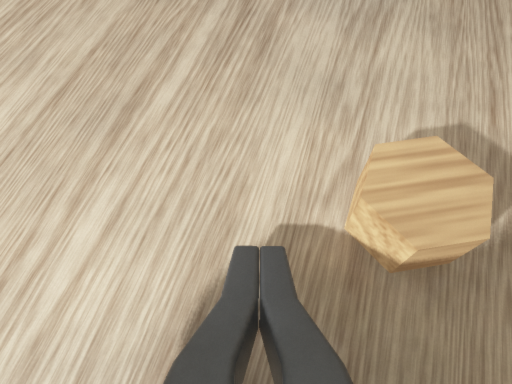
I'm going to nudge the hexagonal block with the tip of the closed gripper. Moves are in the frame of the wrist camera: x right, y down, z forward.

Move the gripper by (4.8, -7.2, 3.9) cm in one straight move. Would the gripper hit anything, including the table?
Yes.

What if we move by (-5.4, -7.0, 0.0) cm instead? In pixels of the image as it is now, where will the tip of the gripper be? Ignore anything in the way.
(100, 57)

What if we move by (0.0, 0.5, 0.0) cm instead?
(259, 275)
